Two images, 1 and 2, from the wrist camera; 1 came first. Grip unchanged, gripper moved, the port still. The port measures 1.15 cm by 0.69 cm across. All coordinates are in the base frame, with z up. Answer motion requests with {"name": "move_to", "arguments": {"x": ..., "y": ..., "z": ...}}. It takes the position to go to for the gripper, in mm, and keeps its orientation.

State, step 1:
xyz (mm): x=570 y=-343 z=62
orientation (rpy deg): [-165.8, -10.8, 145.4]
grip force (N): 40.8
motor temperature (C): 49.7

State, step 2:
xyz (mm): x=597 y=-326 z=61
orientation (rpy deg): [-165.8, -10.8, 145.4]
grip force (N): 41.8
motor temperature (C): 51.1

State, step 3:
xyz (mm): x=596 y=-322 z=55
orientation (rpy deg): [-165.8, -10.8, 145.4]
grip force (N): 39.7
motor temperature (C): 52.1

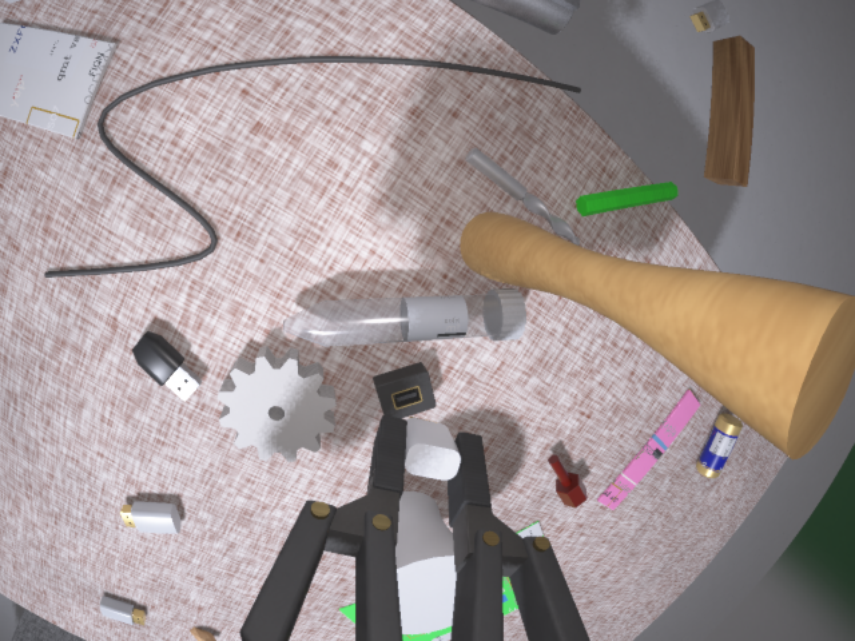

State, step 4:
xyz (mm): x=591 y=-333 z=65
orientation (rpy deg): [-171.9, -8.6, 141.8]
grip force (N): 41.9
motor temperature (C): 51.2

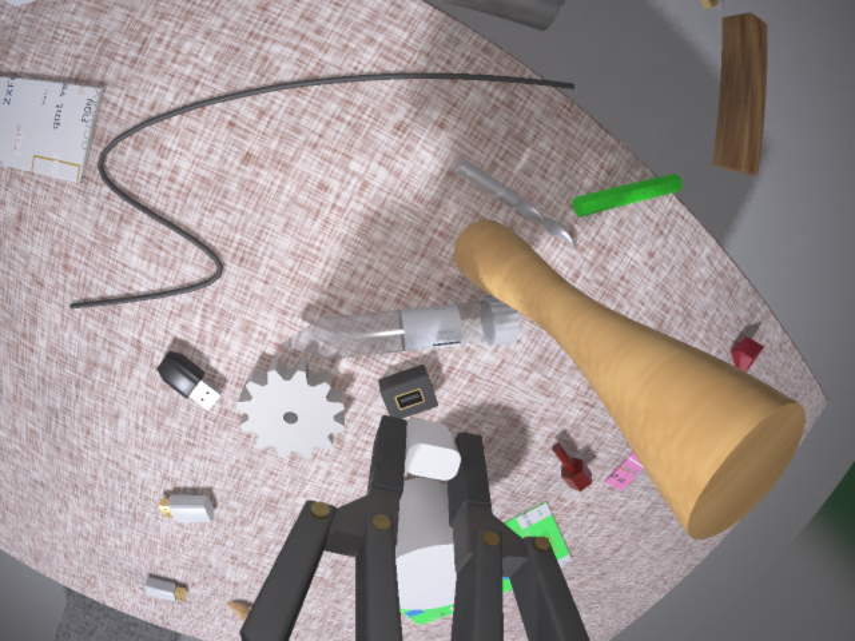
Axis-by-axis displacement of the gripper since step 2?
x=-6 y=-7 z=4

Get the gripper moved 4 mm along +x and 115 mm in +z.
{"name": "move_to", "arguments": {"x": 595, "y": -333, "z": 180}}
